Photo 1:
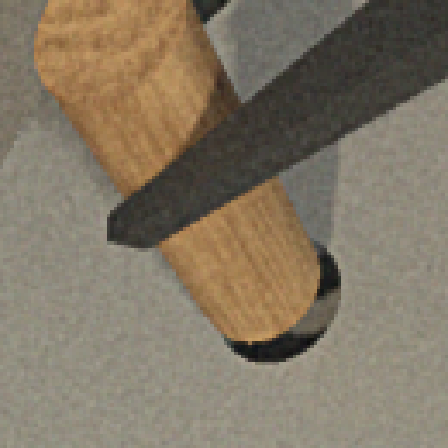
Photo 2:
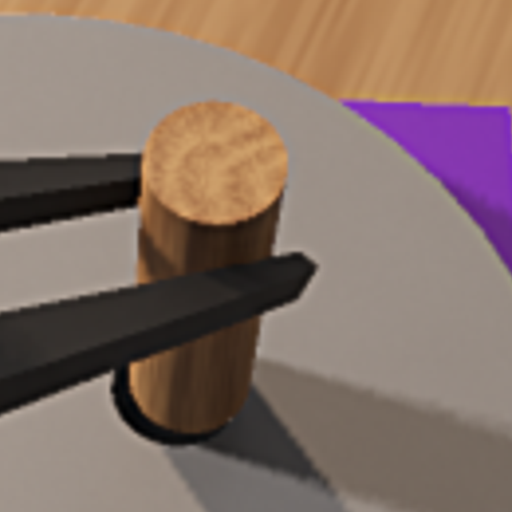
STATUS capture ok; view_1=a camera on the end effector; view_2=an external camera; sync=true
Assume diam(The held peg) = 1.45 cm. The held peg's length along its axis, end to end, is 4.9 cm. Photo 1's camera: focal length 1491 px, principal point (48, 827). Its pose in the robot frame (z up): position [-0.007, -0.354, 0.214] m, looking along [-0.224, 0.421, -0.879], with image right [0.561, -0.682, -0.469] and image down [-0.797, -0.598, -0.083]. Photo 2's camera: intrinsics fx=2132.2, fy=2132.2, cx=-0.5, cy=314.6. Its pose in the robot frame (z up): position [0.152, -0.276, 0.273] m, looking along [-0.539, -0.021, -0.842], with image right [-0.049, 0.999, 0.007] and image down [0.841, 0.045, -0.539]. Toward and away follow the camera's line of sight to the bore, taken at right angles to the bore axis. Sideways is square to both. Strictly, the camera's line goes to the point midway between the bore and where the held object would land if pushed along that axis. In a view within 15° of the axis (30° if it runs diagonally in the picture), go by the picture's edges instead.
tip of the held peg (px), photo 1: (259, 283)
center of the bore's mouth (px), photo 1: (278, 299)
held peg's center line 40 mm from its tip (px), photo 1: (144, 88)
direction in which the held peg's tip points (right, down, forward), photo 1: [0.40, 0.13, 0.91]
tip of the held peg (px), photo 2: (190, 378)
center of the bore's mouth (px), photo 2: (175, 390)
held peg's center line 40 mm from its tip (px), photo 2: (209, 208)
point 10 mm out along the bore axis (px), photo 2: (181, 347)
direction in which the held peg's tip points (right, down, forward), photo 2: [0.03, 0.47, 0.88]
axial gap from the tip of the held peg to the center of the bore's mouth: 3.0 mm
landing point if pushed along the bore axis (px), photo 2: (188, 391)
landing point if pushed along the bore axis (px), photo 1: (268, 293)
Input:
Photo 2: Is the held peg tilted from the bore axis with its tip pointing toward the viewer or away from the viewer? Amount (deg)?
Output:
away, 5 degrees
